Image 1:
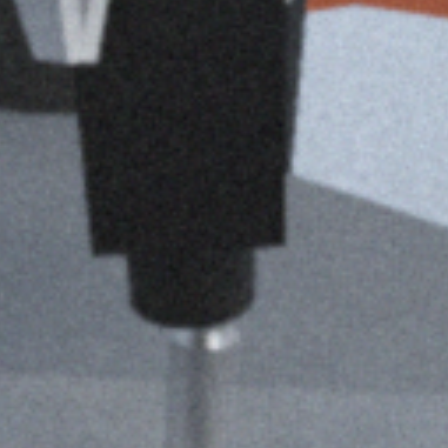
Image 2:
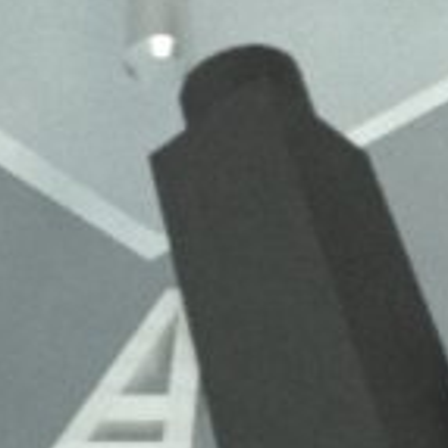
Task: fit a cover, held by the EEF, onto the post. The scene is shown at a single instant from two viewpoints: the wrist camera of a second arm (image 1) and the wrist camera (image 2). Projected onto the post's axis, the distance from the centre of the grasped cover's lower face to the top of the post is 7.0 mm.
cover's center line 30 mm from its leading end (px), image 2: (316, 326)
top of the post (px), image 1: (205, 323)
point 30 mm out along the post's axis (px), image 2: (165, 304)
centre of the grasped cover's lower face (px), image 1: (191, 298)
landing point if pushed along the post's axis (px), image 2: (236, 39)
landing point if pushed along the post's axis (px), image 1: (188, 357)
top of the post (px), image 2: (159, 71)
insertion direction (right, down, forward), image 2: [-0.12, -0.68, 0.72]
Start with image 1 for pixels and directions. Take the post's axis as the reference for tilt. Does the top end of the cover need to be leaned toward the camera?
No
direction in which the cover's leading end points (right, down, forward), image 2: [-0.28, -0.65, 0.70]
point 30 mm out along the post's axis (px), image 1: (220, 62)
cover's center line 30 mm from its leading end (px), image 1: (178, 19)
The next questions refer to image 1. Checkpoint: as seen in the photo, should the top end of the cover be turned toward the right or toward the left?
right
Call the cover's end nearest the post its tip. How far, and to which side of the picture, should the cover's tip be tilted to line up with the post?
5° to the left
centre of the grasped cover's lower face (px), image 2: (240, 87)
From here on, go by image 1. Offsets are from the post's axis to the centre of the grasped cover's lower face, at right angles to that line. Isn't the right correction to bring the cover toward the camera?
No
